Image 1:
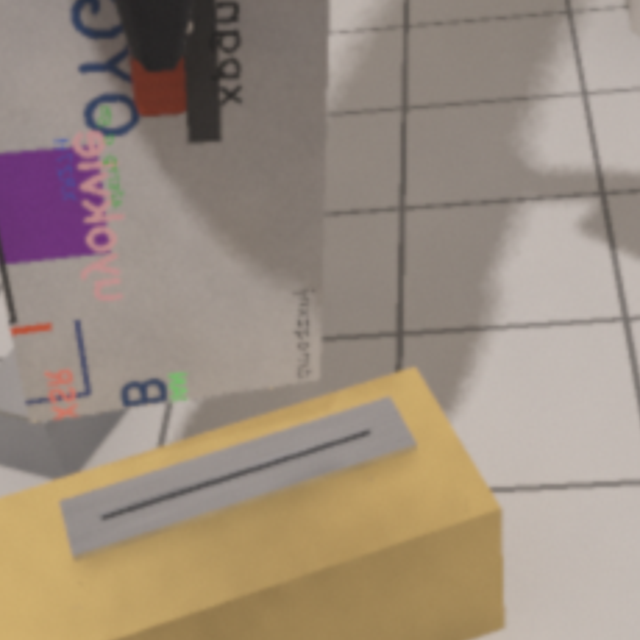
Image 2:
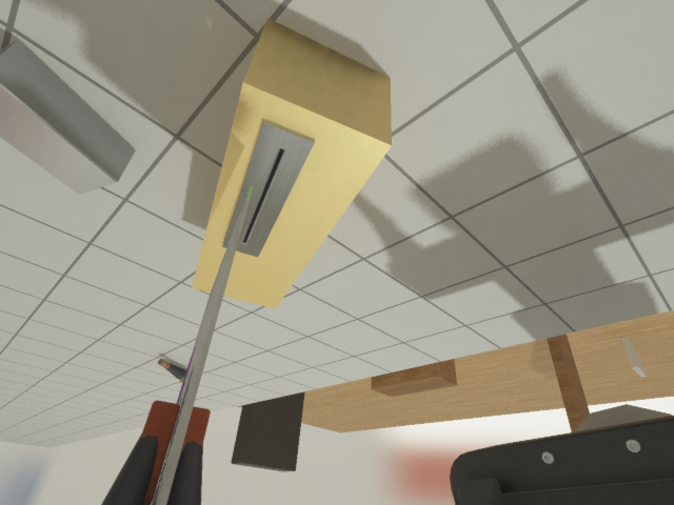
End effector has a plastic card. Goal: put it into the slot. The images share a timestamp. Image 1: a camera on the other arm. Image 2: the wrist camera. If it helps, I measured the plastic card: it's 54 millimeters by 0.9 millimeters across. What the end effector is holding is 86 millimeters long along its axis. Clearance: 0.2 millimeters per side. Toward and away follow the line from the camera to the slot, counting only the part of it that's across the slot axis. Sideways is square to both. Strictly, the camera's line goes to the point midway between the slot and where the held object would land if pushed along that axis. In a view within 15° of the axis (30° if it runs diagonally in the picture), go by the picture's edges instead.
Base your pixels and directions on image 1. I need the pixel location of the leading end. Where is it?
(179, 400)
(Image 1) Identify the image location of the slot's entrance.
(238, 472)
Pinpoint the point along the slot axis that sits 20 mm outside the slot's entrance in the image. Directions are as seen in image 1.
(216, 393)
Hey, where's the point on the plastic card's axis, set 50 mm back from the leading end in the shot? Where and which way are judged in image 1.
(156, 138)
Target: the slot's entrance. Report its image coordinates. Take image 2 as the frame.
(260, 204)
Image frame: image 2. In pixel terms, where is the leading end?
(229, 245)
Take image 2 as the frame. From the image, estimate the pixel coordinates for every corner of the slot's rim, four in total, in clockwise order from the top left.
(279, 151), (283, 153), (246, 243), (242, 242)
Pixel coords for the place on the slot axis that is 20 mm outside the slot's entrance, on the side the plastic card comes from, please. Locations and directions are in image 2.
(248, 249)
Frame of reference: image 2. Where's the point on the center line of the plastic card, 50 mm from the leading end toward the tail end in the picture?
(188, 385)
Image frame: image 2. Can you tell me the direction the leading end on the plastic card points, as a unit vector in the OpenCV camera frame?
[0.00, -0.72, 0.70]
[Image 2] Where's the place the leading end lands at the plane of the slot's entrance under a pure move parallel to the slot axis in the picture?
(239, 209)
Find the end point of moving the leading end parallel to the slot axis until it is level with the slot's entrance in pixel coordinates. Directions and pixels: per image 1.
(199, 462)
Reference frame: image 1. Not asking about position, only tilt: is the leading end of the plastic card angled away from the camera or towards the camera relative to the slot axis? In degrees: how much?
Towards, 1°
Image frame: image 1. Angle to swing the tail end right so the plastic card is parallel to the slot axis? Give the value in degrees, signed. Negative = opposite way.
-10
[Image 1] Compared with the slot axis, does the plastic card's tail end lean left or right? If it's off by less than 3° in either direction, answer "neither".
Right
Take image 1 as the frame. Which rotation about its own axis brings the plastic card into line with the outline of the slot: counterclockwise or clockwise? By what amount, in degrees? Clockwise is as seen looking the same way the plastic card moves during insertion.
Counterclockwise, 1°
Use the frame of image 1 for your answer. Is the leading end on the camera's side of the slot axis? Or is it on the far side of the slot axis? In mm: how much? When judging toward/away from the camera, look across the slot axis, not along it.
Far side, 5.7 mm
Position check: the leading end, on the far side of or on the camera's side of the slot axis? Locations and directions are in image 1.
Far side
